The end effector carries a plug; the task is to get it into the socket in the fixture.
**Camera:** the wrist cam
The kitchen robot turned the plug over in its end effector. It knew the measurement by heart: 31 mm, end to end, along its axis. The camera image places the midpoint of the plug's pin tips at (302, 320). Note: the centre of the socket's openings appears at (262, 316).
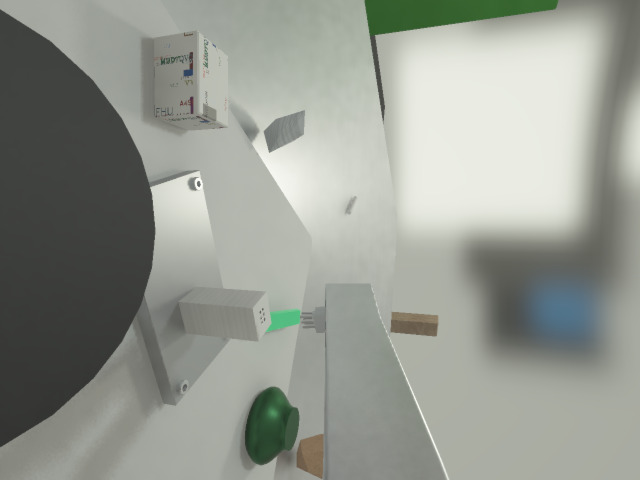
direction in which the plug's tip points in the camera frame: [-0.95, 0.10, 0.30]
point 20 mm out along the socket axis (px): (305, 320)
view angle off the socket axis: 64.9°
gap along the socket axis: 18.4 mm
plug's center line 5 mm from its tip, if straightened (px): (313, 321)
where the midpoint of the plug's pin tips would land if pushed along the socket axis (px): (262, 316)
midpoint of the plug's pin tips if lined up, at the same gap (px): (302, 319)
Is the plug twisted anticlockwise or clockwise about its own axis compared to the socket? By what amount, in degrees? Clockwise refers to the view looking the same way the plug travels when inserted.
Can't tell exactly from this view: probably between 8.0° clockwise and 26.0° anticlockwise. A closer look or another angle would help.
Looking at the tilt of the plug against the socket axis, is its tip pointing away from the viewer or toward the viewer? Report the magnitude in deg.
away, 2.4°
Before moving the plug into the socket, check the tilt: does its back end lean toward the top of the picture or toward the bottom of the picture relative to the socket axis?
up
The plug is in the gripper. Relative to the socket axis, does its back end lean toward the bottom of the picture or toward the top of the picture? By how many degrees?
up, 6.5°
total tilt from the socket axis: 7.0°
